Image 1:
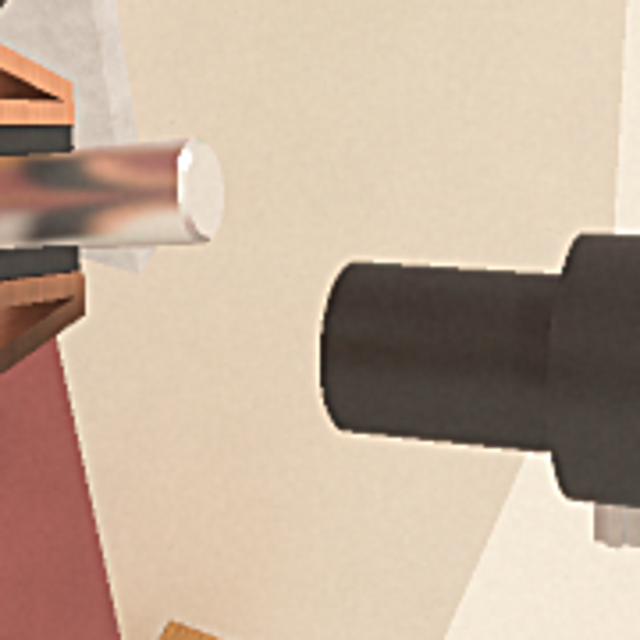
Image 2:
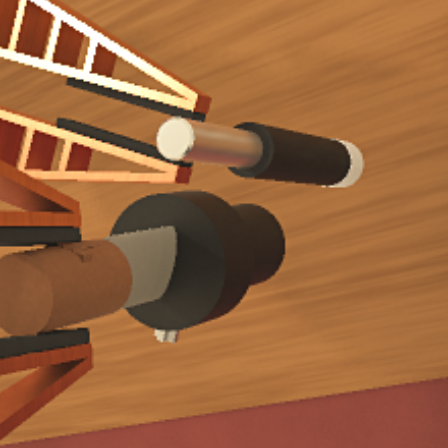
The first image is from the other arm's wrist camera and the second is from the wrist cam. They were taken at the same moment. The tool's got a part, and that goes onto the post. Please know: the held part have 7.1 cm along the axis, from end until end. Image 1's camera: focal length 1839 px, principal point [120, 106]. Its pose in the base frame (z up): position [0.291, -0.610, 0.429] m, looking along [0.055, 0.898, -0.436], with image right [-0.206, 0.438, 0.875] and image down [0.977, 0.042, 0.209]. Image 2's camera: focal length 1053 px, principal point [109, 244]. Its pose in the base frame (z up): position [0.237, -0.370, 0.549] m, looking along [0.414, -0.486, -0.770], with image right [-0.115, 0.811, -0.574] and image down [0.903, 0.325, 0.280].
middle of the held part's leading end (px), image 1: [348, 345]
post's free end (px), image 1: [205, 190]
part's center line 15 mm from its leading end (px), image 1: [508, 359]
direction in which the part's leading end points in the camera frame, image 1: [-0.89, -0.02, 0.45]
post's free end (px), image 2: [173, 138]
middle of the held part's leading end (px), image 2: [248, 243]
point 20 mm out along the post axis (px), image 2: [123, 130]
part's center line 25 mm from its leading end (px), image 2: [184, 258]
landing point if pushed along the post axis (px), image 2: [255, 243]
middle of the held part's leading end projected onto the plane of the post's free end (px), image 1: [315, 346]
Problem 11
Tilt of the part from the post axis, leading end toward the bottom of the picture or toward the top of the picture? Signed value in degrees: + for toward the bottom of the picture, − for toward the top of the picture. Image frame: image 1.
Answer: -6
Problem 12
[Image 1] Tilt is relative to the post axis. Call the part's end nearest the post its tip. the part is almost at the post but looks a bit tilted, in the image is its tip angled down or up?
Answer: its tip is angled up.
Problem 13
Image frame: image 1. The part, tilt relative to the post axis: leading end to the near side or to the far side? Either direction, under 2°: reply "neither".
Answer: neither
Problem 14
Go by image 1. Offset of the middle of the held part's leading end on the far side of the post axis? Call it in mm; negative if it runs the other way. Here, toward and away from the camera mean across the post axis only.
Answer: 24.2
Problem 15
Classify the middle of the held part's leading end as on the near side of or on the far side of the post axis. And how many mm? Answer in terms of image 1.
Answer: 24.2 mm to the far side
